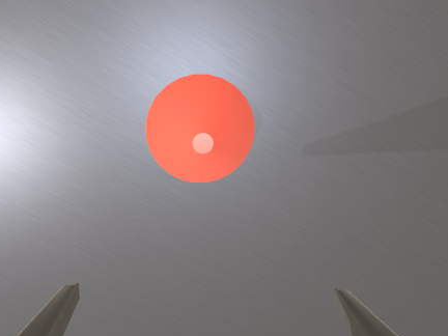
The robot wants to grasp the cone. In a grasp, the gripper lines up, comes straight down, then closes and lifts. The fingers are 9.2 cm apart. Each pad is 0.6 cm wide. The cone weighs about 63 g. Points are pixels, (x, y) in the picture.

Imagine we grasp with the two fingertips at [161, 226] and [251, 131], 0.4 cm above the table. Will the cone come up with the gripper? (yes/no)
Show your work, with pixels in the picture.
Way in: a finger hits the cone at [249, 128].
Answer: no
